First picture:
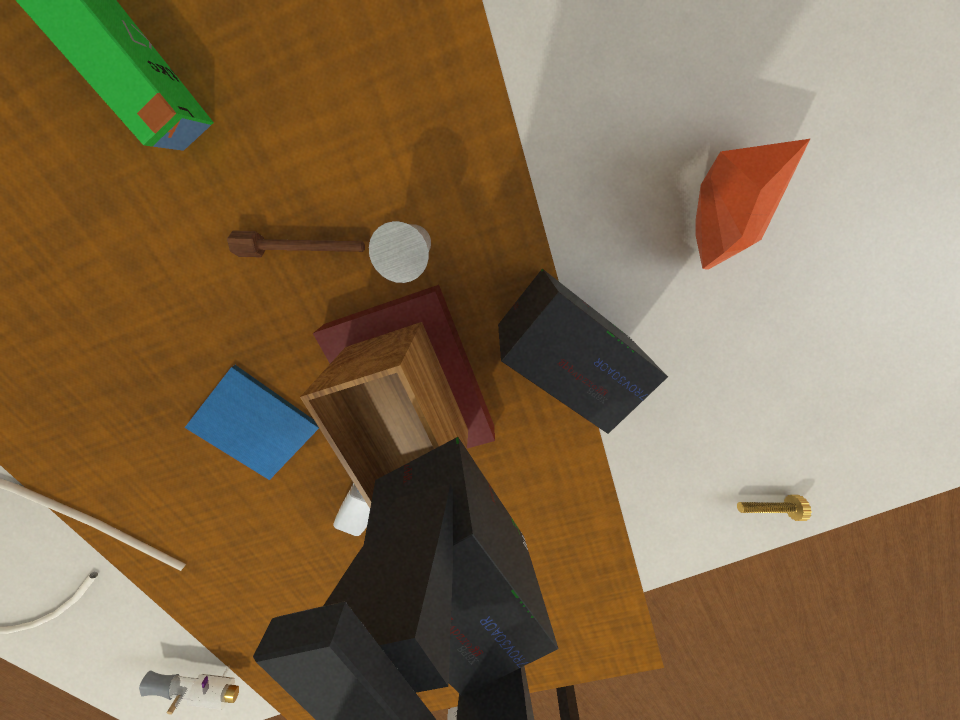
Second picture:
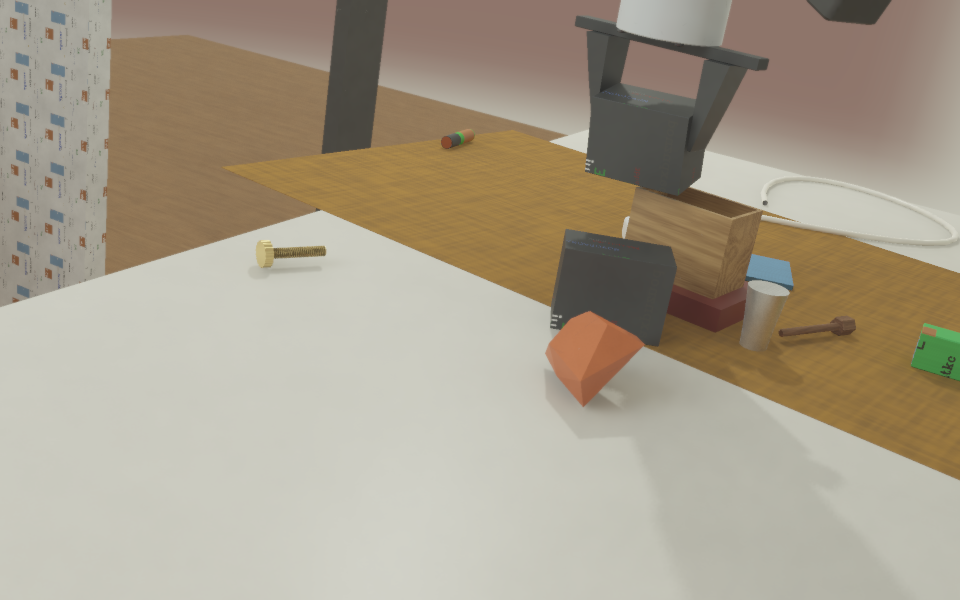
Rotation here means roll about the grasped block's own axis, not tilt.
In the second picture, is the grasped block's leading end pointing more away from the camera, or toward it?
Away
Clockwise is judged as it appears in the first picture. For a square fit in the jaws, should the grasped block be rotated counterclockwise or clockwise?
Clockwise
